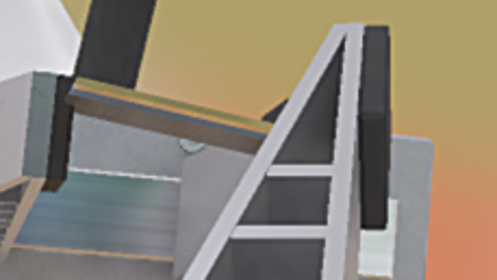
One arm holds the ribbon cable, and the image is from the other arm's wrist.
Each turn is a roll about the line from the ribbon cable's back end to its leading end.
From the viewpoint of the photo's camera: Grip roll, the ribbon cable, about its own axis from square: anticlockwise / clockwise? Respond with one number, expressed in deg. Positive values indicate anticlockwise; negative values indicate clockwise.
-7

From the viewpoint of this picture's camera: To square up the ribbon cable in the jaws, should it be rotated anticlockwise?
Yes

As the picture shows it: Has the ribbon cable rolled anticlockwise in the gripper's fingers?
No
